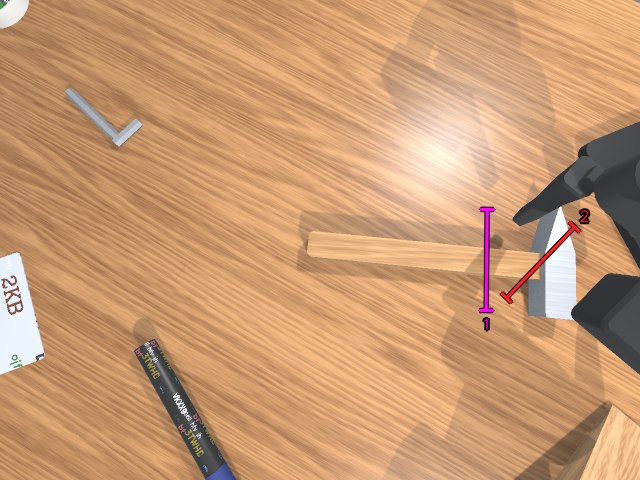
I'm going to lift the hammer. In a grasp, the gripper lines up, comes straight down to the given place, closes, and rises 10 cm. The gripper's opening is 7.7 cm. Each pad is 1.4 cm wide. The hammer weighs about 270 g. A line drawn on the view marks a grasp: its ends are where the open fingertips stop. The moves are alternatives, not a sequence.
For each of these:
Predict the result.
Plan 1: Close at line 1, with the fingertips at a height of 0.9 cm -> It's held firmly, and lifts cleanly.
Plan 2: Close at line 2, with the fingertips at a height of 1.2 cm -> It's held firmly, and lifts cleanly.
